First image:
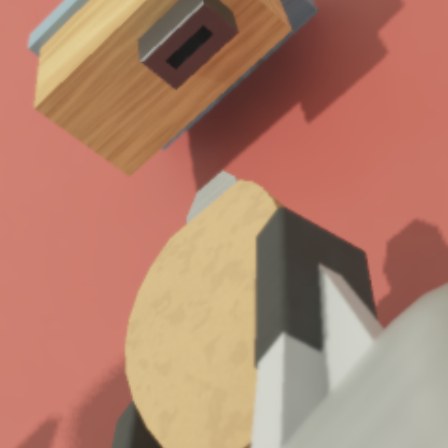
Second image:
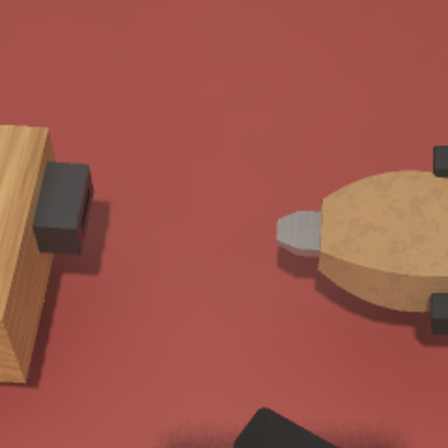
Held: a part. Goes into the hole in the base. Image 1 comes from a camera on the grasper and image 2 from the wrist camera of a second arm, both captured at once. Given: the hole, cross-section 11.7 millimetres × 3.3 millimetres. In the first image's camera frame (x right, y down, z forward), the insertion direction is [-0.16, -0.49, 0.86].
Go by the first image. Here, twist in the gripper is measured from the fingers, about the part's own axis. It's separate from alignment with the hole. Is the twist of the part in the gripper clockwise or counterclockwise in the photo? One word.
clockwise

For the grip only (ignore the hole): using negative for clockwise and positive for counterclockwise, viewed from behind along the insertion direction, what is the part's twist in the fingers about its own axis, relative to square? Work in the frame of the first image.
-14.8°

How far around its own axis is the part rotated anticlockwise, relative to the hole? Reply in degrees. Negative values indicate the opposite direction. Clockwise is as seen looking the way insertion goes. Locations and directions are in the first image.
-1.0

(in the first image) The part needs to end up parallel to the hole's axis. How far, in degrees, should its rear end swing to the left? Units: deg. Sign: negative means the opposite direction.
+0.4

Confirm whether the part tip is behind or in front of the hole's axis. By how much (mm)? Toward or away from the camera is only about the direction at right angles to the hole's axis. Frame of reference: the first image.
1.9 mm behind

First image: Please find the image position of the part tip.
[213, 184]

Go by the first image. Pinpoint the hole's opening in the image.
[189, 47]

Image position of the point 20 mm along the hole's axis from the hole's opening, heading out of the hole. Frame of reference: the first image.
[198, 95]

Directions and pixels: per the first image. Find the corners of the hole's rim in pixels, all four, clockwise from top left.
[165, 61], [203, 25], [214, 34], [175, 69]

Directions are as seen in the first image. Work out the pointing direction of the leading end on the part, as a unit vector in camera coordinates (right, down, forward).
[-0.16, -0.49, 0.86]

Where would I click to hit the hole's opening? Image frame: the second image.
[85, 209]

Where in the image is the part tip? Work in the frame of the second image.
[277, 231]

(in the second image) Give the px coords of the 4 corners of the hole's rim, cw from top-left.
[88, 186], [90, 194], [82, 233], [80, 225]

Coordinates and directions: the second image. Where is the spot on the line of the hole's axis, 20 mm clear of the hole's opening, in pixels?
[167, 215]

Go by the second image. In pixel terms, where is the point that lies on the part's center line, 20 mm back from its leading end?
[360, 237]

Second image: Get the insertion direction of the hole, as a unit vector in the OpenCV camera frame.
[-1.00, -0.07, 0.06]

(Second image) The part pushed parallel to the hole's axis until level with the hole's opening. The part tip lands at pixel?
[85, 217]

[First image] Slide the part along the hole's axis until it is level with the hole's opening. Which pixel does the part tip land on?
[188, 55]

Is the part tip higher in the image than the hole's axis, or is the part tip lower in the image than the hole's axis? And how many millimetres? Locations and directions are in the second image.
1.9 mm lower

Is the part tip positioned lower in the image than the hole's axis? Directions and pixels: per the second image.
Yes

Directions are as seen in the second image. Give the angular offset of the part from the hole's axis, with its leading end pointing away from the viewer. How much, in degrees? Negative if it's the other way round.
-0.3
